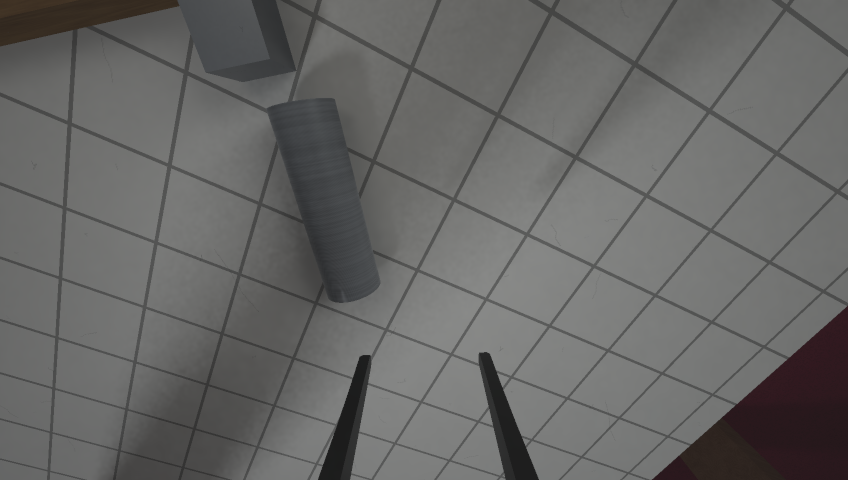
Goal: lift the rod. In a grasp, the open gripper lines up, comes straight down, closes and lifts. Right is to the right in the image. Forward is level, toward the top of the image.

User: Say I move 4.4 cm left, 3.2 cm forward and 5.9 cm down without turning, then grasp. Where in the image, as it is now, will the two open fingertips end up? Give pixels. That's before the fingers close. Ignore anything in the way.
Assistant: (302, 235) and (381, 233)

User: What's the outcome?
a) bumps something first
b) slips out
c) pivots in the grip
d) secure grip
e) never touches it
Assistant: d

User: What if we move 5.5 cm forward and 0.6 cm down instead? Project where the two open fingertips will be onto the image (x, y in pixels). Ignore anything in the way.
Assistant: (364, 221) and (485, 219)

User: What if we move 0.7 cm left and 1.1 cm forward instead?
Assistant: (350, 336) and (461, 334)

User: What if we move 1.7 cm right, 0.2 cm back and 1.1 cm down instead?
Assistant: (414, 344) and (512, 342)
